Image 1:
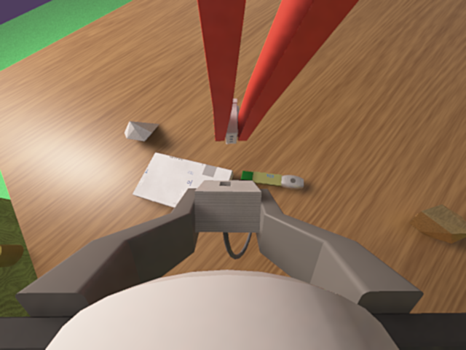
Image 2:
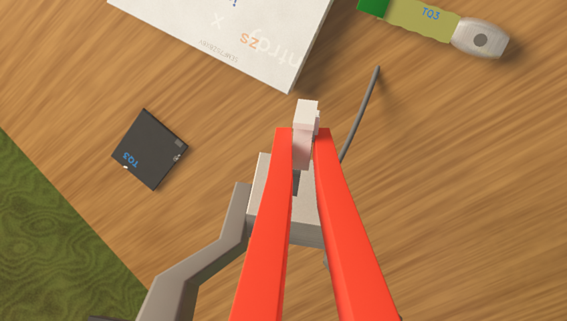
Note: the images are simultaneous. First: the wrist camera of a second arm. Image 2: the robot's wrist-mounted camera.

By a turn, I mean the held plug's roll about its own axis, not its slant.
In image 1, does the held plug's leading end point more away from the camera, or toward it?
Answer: Toward

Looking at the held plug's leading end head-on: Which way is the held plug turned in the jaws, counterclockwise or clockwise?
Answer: Counterclockwise

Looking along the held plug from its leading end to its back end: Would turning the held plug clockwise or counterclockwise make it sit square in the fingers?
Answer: Clockwise
